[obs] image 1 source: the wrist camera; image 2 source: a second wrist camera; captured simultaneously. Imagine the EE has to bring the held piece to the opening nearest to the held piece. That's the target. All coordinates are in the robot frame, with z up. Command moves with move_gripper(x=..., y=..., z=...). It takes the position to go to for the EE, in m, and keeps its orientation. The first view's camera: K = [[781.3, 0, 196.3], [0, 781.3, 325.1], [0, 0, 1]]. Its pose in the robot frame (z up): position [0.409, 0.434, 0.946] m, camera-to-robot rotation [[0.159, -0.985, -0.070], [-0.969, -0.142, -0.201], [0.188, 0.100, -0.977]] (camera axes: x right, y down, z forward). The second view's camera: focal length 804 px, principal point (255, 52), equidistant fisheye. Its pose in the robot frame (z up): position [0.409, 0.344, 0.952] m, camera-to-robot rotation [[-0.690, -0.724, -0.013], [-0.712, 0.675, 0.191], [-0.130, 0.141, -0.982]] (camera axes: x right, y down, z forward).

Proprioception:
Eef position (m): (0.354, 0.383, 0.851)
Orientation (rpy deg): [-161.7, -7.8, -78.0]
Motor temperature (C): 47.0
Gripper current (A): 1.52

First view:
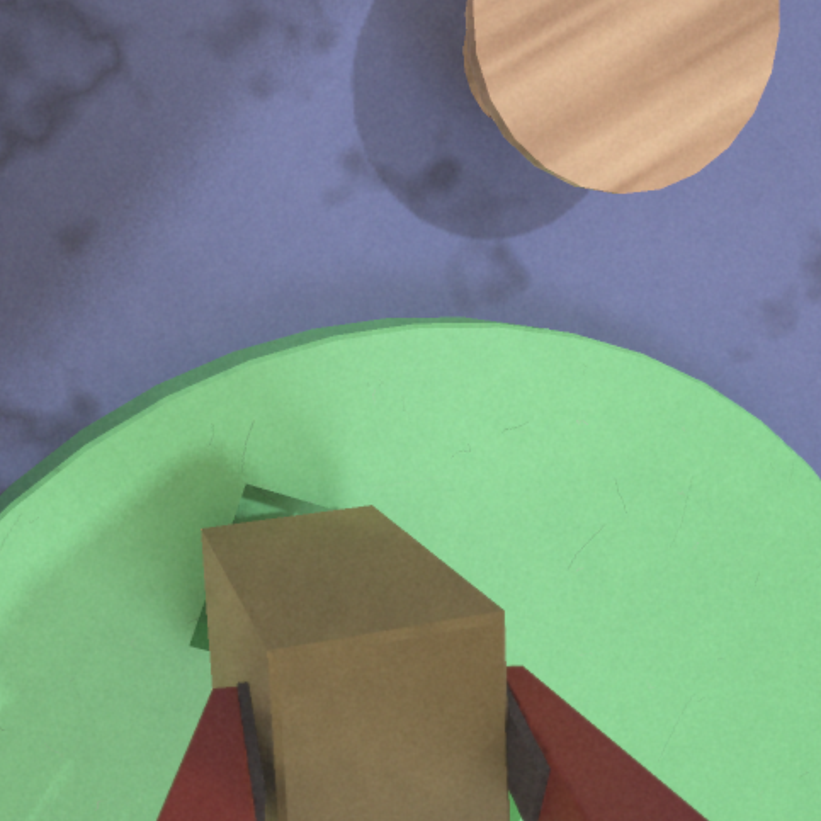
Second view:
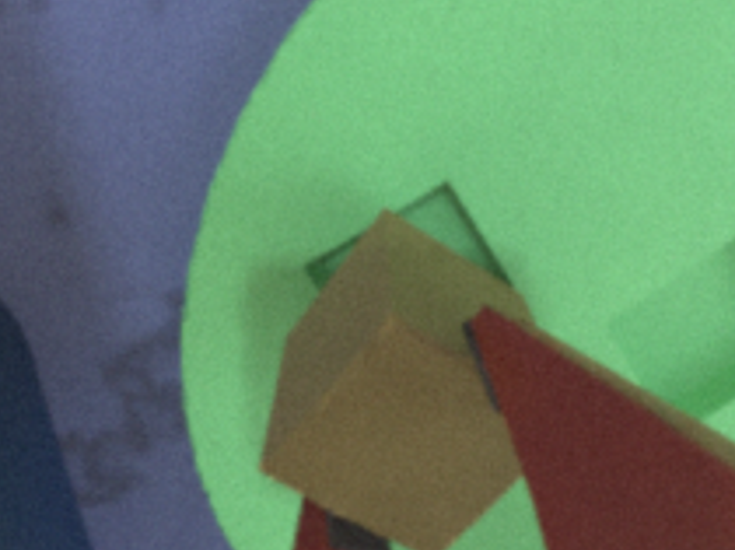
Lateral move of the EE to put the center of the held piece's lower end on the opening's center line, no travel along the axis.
move_gripper(x=0.353, y=0.380, z=0.851)
